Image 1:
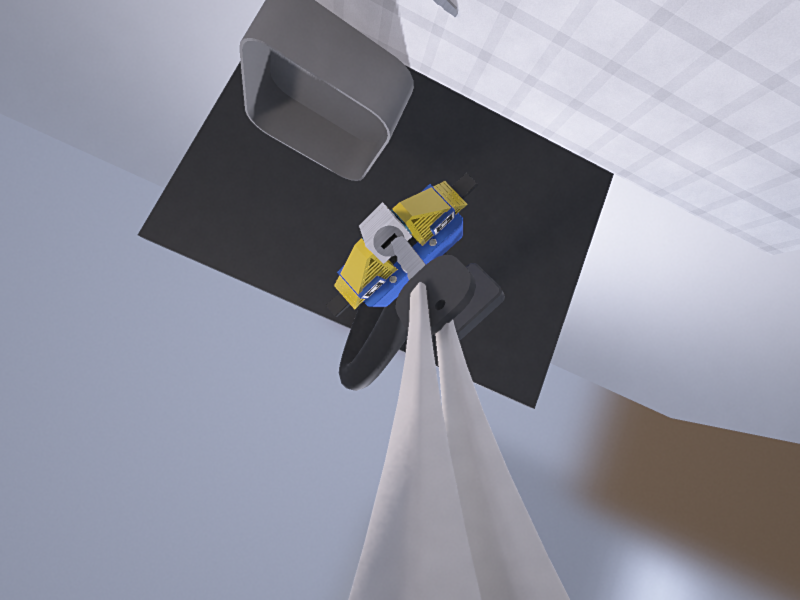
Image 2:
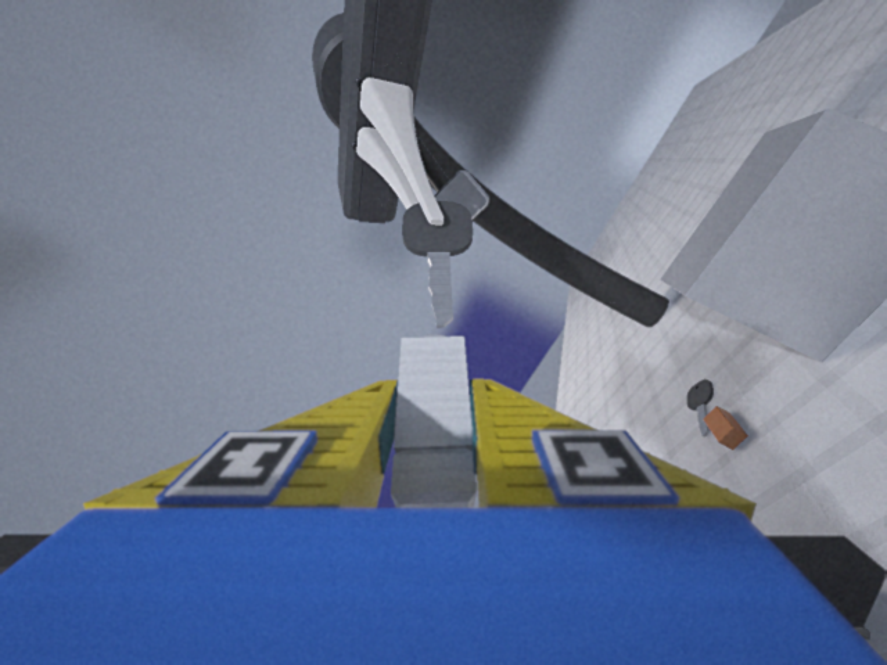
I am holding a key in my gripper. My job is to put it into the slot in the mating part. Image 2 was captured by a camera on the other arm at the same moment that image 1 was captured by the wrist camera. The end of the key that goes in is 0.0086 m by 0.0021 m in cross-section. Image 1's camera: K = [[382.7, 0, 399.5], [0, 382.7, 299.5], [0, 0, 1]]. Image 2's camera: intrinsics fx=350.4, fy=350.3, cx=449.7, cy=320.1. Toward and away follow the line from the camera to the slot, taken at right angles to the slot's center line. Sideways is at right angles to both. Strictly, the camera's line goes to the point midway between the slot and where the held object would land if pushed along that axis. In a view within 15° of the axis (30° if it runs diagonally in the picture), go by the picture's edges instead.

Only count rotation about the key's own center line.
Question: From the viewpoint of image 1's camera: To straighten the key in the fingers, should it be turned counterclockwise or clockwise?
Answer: Counterclockwise
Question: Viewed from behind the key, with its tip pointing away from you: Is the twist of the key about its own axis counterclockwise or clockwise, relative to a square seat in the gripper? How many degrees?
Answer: Clockwise, 15 degrees
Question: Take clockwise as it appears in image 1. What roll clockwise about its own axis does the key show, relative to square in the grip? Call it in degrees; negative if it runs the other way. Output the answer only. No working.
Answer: 15
